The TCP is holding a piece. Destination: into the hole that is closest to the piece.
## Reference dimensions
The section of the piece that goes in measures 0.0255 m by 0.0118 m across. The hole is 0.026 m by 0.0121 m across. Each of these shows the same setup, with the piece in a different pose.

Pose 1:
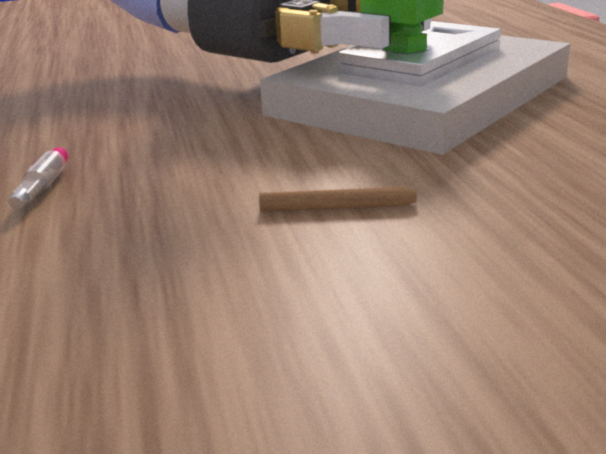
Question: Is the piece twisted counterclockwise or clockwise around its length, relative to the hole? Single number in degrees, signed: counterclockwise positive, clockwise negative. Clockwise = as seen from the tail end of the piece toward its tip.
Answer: 0
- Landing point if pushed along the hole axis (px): [401, 50]

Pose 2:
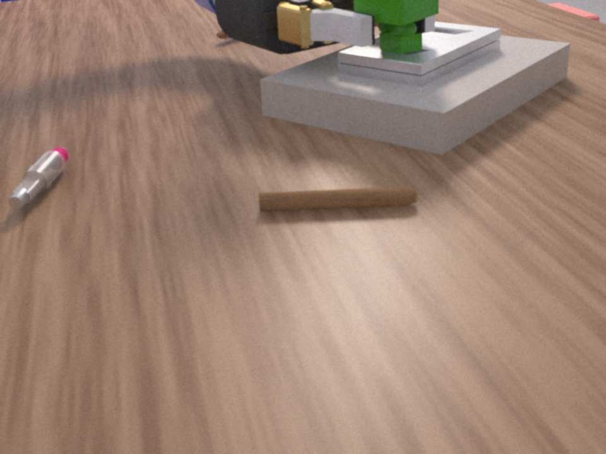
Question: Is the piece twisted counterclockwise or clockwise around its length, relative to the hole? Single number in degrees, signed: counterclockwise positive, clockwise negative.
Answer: -9
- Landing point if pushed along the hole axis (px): [397, 50]

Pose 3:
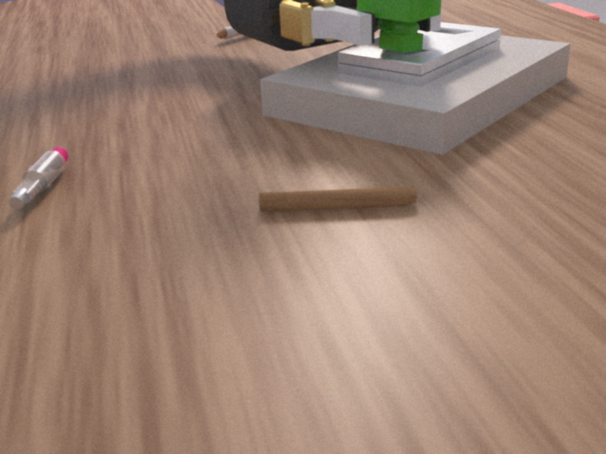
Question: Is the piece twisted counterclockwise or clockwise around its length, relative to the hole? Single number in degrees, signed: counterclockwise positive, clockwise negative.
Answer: 0
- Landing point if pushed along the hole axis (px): [396, 52]

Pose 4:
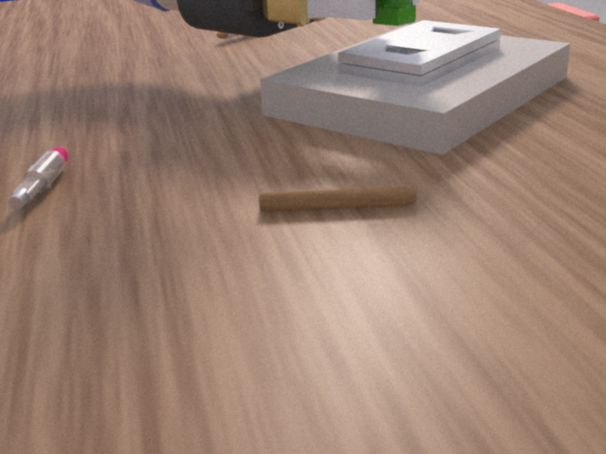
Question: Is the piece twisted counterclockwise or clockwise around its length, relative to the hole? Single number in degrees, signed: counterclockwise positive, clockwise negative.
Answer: +7
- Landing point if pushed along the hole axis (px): [389, 48]

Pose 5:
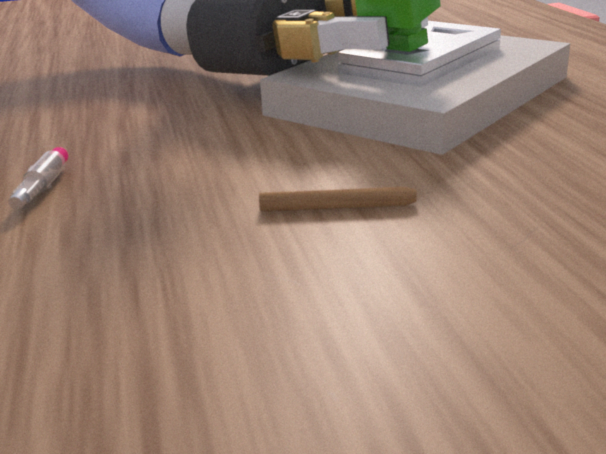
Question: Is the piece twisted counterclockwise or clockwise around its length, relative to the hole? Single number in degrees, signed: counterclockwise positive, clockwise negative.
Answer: 0
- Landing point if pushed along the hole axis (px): [403, 48]

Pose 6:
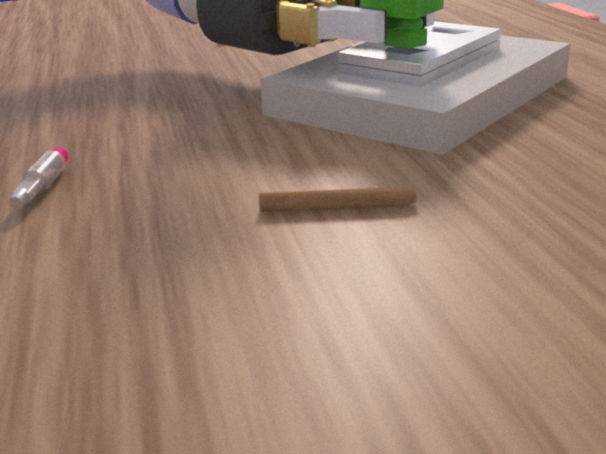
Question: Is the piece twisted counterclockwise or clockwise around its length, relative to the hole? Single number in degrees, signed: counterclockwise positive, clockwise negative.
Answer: 0
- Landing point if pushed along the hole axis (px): [401, 50]

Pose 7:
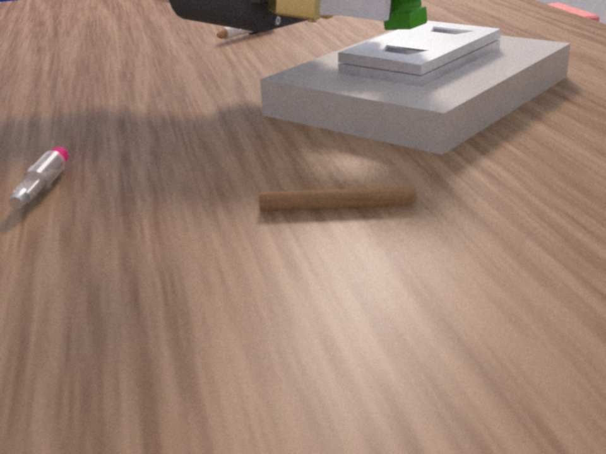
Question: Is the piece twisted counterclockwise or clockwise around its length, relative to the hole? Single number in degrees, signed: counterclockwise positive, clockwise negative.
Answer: +9
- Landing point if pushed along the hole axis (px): [401, 50]

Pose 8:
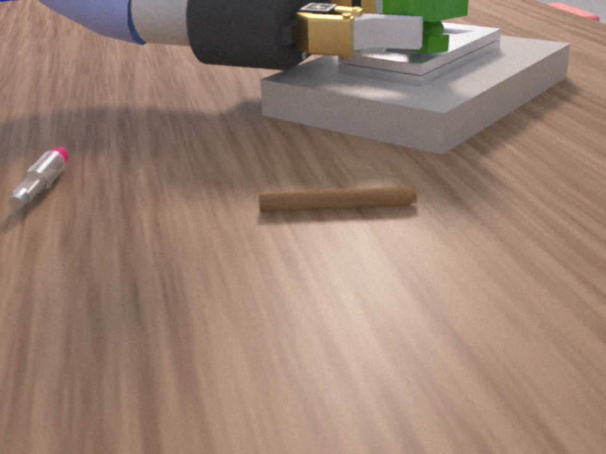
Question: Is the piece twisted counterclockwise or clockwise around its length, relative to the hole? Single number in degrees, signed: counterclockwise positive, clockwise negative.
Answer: -7
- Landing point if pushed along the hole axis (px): [422, 52]
